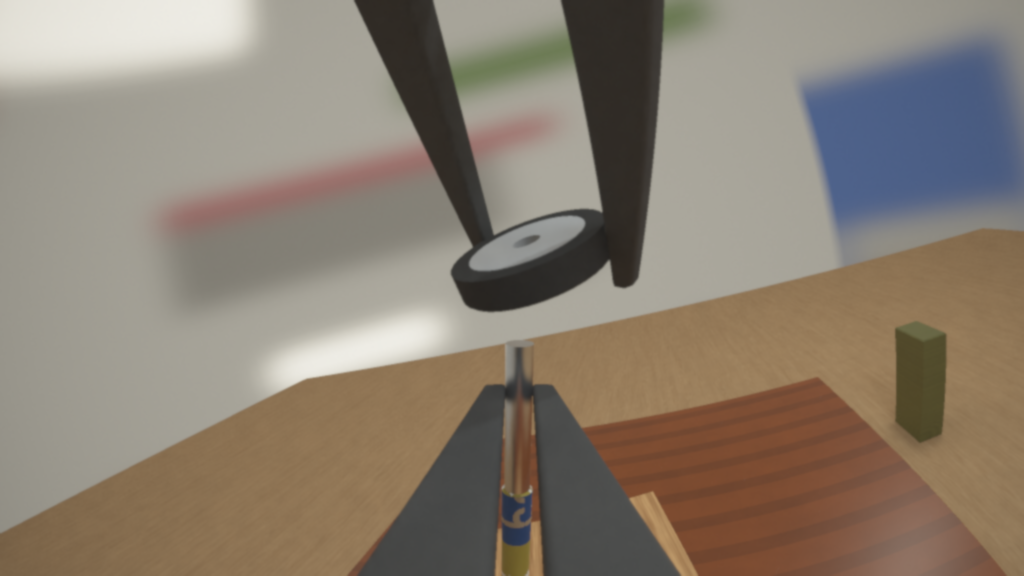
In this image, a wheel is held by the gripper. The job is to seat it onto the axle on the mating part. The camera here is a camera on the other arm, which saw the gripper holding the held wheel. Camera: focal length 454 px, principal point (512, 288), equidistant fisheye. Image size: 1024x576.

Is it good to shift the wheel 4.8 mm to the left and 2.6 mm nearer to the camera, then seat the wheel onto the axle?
No. Tilt the wheel's back end 21° to the right and 15° further from the camera, pivoting on its leading end. Then make that move, and push it straight on.
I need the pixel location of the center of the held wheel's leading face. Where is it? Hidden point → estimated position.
(537, 270)
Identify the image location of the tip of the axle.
(519, 343)
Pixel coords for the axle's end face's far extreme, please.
(520, 339)
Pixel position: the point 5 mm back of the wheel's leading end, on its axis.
(531, 255)
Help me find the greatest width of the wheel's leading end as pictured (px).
161
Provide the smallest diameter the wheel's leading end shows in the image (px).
55
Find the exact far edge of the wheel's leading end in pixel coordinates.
(530, 248)
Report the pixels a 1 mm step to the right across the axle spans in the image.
3.4
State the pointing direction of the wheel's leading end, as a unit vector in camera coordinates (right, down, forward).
[0.36, 0.87, 0.35]
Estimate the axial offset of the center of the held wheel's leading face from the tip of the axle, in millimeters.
21.2
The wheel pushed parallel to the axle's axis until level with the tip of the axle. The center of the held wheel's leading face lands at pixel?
(536, 341)
